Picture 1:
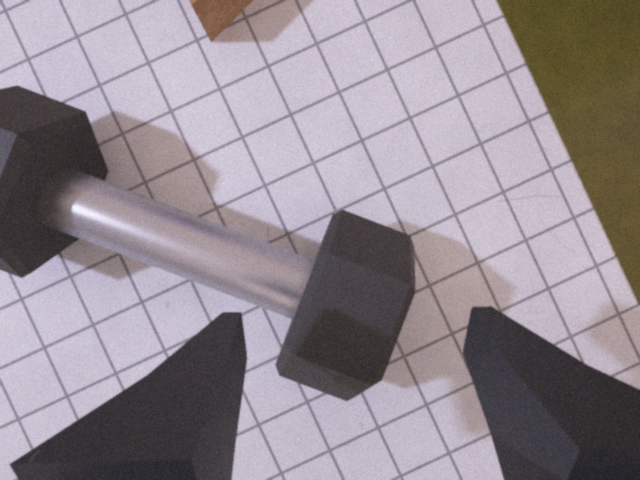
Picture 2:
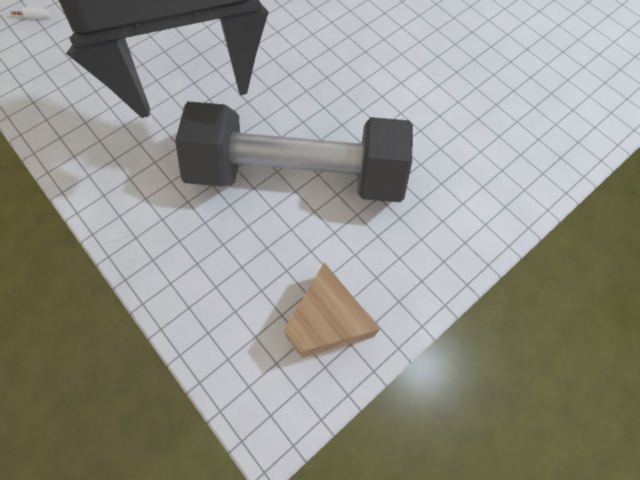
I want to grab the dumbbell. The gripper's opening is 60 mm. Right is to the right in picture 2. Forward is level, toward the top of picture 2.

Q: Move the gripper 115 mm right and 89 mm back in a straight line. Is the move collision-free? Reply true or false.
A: true
